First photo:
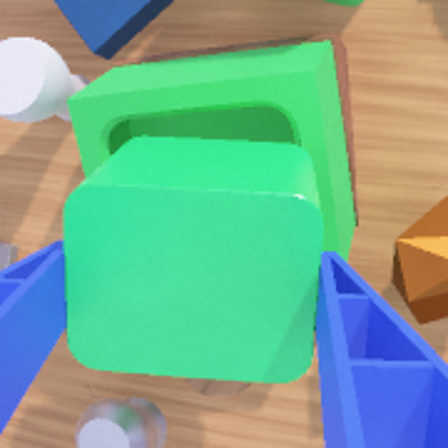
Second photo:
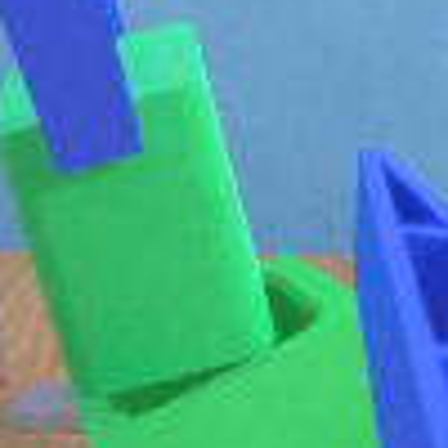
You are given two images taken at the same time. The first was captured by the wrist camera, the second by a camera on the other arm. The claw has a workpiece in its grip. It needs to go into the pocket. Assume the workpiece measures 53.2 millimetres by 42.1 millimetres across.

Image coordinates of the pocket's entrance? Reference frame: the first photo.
(204, 188)
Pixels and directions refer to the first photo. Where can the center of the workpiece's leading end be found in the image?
(213, 214)
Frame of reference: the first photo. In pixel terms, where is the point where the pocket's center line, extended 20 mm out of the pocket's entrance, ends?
(184, 218)
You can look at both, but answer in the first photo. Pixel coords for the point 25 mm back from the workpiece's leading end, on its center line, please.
(204, 241)
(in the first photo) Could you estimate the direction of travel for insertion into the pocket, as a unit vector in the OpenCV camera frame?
[0.23, -0.39, 0.89]
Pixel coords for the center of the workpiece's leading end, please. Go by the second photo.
(170, 320)
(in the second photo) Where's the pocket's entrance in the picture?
(202, 338)
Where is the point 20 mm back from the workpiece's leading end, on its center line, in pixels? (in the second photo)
(145, 235)
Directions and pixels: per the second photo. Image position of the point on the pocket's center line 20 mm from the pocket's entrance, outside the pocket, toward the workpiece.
(163, 256)
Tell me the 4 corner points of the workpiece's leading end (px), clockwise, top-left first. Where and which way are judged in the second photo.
(79, 294), (253, 247), (279, 351), (70, 406)
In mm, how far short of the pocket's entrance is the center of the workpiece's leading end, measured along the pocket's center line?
8 mm
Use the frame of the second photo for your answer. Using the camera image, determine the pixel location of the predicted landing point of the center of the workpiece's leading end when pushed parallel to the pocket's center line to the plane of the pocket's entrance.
(185, 352)
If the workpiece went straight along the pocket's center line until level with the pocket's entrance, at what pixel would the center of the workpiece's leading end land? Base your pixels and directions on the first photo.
(220, 203)
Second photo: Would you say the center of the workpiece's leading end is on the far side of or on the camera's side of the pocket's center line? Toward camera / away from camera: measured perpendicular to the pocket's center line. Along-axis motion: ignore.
camera's side
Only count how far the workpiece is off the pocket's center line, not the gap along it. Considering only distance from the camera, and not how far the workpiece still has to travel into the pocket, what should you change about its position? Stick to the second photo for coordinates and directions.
Move it farther from the camera
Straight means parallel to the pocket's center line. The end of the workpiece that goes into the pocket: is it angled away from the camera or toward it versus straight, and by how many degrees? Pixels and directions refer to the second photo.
Away from the camera, 11°
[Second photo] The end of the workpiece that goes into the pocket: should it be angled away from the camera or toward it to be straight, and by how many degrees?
Toward the camera, 11°
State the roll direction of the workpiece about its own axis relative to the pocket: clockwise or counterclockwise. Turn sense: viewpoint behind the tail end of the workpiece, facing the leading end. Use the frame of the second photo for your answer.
clockwise
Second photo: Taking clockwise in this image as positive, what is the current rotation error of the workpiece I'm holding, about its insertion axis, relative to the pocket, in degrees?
+11°
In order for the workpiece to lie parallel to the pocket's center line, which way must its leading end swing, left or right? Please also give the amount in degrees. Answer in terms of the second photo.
9 degrees right
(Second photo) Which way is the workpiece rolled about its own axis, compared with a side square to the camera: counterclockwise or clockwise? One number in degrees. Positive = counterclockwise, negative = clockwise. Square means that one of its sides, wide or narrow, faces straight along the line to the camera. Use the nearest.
-5
